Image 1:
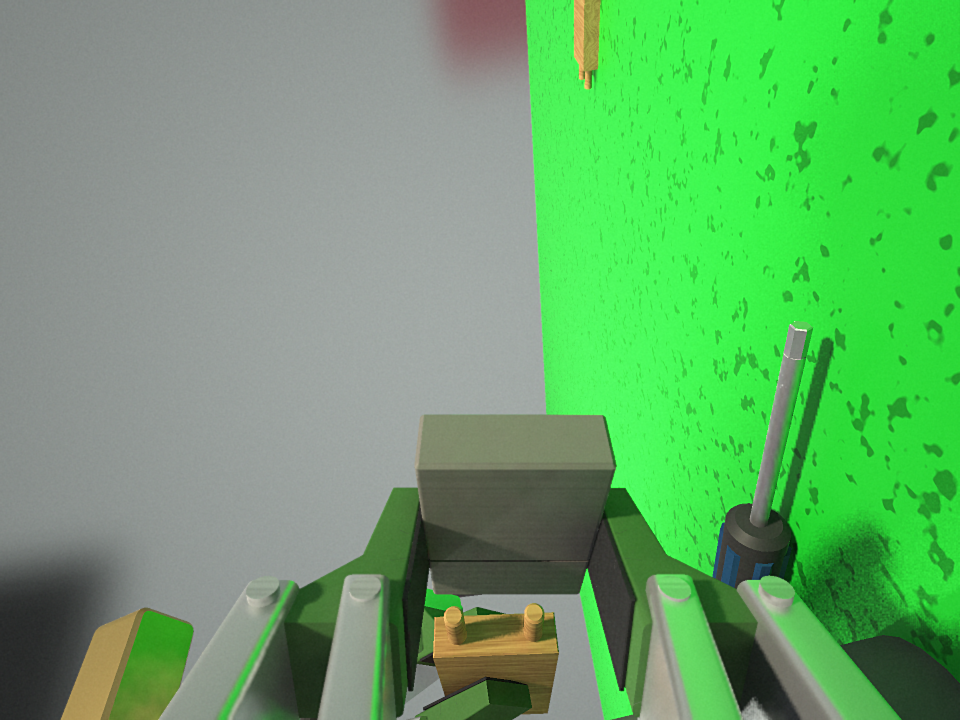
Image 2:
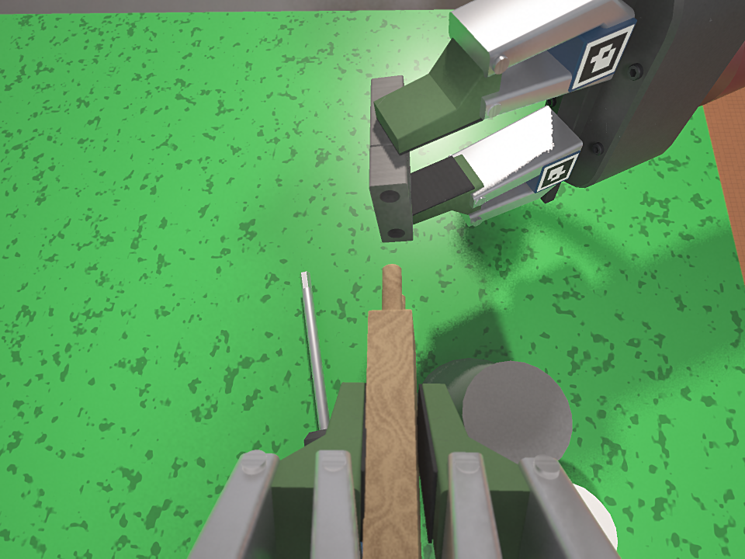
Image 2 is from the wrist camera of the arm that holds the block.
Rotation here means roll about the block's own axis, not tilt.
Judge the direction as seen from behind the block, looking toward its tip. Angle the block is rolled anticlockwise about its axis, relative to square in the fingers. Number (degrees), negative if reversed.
7

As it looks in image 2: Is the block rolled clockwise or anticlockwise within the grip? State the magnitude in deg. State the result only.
Anticlockwise, 7°

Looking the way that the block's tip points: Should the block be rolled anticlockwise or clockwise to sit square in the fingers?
Clockwise

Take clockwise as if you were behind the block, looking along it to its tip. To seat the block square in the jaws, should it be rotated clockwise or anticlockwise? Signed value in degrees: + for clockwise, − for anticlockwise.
7
